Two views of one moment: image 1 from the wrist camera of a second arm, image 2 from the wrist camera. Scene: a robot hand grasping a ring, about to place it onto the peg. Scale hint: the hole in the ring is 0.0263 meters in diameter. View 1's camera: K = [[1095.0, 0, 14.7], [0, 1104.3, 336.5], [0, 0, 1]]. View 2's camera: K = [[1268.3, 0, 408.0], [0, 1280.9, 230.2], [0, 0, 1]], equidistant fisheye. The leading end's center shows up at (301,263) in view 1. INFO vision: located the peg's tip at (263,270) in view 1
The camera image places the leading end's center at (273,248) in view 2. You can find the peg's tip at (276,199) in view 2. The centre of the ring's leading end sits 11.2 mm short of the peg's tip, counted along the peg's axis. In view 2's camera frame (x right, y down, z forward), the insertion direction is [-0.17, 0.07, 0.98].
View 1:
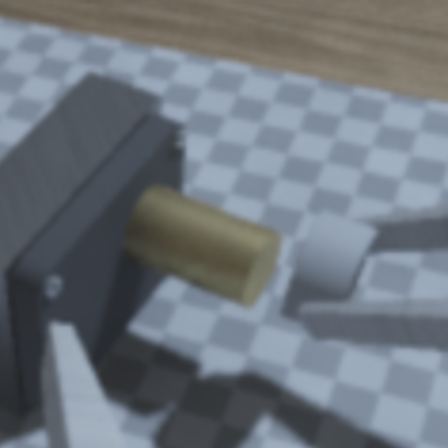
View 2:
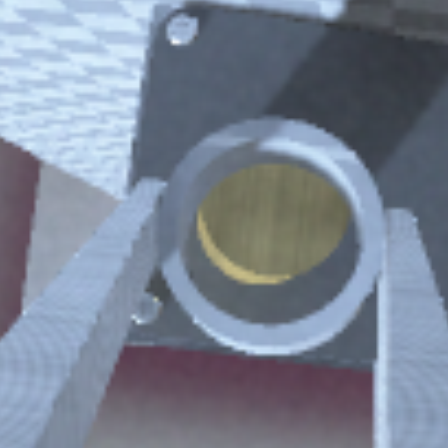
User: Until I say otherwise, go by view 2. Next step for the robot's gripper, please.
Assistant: Tilt the ring's back end 5 deg right and 6 deg down in the image, pivoting on its leading end. Shift the ring 1.2 mm right and 8.5 mm up in the image. Then slide it straight on.

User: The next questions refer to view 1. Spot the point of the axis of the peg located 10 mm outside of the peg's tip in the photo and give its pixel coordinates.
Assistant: (294,282)

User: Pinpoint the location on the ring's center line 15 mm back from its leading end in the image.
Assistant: (352,282)

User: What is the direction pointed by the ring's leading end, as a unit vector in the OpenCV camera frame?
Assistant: [-0.88, -0.38, 0.30]

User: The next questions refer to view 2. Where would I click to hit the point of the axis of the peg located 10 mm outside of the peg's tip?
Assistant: (280,193)

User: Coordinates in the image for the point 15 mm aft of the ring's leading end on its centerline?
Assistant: (270,231)

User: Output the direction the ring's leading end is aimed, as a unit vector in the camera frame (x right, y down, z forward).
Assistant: [-0.08, 0.17, 0.98]

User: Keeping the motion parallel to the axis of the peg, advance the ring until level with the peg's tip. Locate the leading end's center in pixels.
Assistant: (268,252)

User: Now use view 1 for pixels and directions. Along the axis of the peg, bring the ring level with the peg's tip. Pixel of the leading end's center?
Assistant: (266,249)
